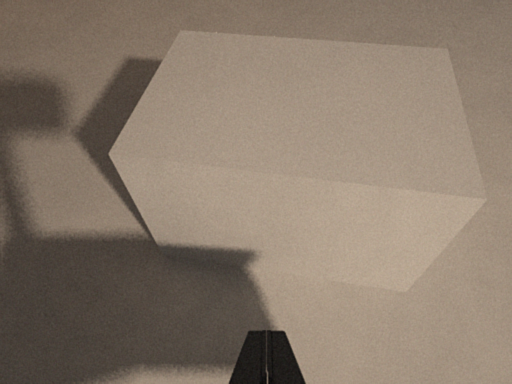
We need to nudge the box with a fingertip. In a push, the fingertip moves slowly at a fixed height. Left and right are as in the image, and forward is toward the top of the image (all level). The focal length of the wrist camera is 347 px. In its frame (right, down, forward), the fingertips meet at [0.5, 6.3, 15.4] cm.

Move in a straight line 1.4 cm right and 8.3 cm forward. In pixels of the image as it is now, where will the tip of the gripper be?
[288, 185]

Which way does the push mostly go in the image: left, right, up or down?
up

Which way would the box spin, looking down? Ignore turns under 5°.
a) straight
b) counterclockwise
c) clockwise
a
